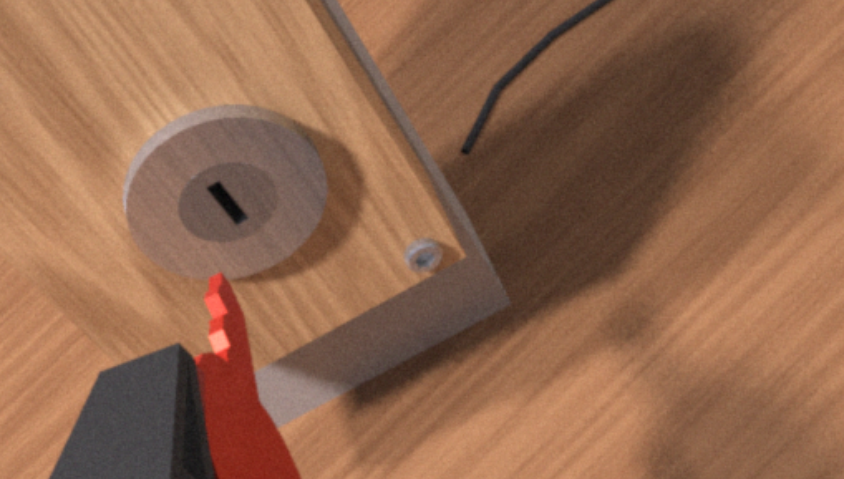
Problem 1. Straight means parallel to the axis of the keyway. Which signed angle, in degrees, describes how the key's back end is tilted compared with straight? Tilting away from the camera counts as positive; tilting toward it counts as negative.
-2.6°
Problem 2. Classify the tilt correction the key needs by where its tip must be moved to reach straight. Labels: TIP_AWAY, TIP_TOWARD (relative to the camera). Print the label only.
TIP_TOWARD
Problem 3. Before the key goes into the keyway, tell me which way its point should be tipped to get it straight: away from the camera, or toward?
Toward
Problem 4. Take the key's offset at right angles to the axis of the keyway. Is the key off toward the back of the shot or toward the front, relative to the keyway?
Toward the front
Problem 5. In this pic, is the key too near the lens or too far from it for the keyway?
Too near
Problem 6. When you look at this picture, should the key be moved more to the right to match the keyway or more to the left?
right
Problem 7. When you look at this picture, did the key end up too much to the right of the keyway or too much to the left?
left
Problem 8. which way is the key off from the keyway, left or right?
left
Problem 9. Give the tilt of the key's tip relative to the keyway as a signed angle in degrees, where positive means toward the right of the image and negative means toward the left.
+3.1°
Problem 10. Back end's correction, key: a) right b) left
a
